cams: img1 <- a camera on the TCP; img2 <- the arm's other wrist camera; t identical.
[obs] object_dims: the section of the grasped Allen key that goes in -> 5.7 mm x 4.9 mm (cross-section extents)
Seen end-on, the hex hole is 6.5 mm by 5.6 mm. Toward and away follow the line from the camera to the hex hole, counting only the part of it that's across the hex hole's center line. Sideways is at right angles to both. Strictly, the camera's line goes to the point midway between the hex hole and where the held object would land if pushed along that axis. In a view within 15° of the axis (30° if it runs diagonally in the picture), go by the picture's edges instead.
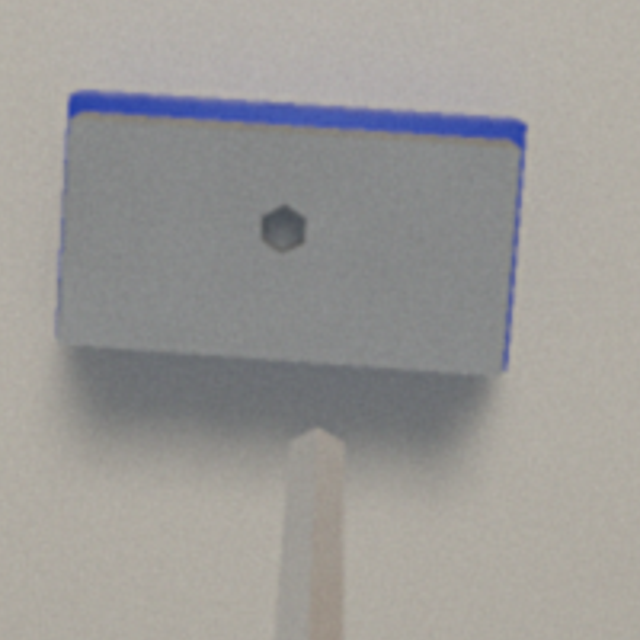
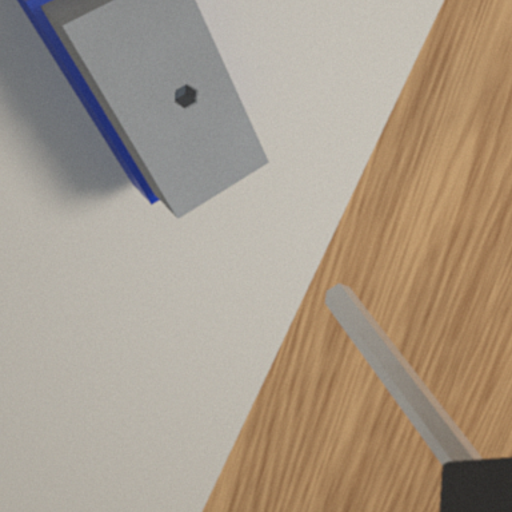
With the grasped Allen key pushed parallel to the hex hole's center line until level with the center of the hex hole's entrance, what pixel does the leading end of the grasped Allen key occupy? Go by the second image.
[162, 132]
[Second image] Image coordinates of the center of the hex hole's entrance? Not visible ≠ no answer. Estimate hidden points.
[185, 97]
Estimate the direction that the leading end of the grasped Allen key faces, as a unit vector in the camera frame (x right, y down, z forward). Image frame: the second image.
[-0.52, -0.55, 0.65]
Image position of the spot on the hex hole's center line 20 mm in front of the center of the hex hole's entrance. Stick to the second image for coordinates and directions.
[220, 125]
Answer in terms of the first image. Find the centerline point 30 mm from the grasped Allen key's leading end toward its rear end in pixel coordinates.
[311, 600]
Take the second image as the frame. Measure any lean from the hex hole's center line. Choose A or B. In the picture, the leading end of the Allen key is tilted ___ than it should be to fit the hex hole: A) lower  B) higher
B
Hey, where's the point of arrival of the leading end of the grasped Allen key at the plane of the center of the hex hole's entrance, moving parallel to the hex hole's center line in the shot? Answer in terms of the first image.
[318, 305]
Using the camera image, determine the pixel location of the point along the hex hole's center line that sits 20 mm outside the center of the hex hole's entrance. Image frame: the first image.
[279, 250]
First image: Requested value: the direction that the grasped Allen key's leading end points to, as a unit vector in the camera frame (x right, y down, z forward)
[0.08, -0.25, 0.97]
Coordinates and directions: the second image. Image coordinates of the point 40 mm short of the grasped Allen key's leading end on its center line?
[440, 433]
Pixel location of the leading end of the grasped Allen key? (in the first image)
[316, 455]
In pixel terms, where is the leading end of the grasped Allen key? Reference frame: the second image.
[336, 294]
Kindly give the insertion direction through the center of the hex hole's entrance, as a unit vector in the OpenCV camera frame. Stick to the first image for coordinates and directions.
[0.07, -0.12, 0.99]
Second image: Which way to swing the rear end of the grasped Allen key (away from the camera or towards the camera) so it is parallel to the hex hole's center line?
away
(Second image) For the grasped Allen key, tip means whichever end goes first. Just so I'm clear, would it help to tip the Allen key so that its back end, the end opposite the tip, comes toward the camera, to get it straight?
No
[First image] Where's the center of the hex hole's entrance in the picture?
[283, 230]
